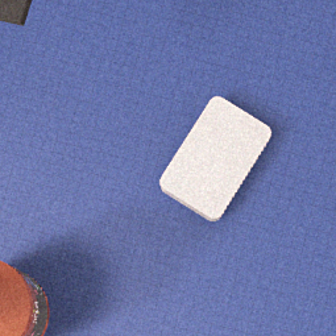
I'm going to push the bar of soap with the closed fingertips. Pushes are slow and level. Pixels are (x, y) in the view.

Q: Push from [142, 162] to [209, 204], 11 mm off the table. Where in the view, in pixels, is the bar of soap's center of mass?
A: [215, 159]

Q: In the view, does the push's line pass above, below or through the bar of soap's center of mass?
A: Below it

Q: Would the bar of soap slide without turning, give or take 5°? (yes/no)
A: no
